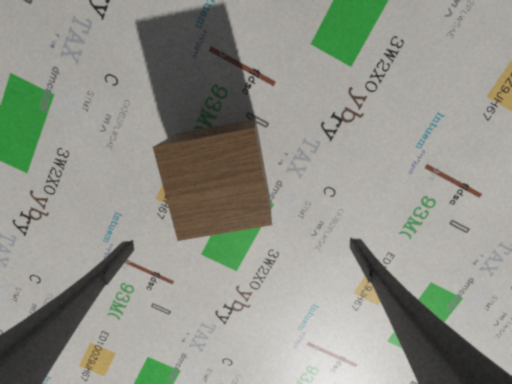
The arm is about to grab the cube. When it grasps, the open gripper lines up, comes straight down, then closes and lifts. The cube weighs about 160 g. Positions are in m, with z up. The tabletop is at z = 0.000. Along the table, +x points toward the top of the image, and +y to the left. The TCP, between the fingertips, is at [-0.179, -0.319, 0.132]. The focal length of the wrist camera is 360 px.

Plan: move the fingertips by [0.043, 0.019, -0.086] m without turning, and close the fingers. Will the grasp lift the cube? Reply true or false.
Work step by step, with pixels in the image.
Open fingertips: [143, 129] and [294, 127]
Their height above the table: 0.046 m
Way in: clear.
The fingers overlap it by 0.018 m from their tips.
They meet a corner or a slope.
That's too steep for friction to hold.
Answer: false

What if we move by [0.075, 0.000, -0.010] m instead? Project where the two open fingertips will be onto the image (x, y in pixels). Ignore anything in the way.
[125, 75] and [357, 70]

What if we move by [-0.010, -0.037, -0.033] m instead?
[222, 236] and [401, 234]

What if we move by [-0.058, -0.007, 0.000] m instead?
[158, 350] and [354, 349]

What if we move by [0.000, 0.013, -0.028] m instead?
[128, 222] and [313, 220]

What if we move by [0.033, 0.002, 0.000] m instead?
[122, 174] and [351, 171]

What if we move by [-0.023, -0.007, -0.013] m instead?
[160, 276] and [354, 274]
